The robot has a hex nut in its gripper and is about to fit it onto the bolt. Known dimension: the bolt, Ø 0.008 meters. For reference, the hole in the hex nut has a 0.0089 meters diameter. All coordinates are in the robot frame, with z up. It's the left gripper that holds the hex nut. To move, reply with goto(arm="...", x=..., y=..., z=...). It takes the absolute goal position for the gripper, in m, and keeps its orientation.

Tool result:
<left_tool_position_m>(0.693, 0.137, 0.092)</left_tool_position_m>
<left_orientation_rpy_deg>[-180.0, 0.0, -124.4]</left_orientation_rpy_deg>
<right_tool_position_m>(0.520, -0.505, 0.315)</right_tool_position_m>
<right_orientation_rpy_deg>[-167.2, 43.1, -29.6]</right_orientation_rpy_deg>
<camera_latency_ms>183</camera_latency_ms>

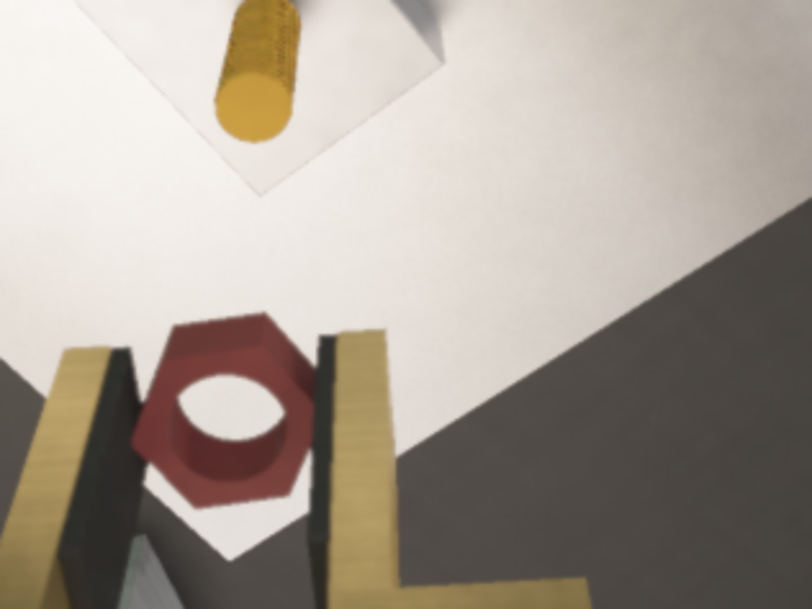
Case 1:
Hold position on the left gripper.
goto(arm="left", x=0.693, y=0.137, z=0.092)
